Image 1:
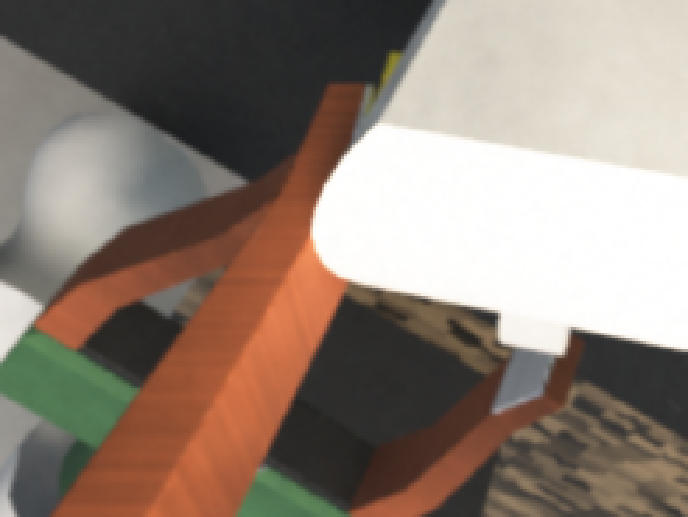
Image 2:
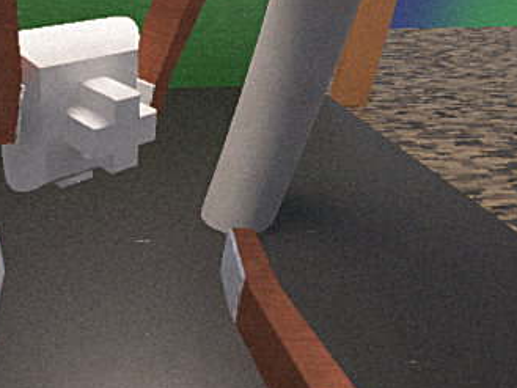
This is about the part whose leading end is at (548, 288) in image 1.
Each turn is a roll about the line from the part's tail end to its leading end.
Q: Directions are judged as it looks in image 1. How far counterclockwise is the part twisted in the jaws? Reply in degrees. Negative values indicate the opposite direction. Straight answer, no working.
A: -12
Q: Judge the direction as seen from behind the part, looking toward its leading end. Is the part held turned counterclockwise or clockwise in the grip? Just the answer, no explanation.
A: clockwise
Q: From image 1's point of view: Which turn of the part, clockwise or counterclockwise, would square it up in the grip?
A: counterclockwise
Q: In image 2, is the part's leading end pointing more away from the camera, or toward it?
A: toward
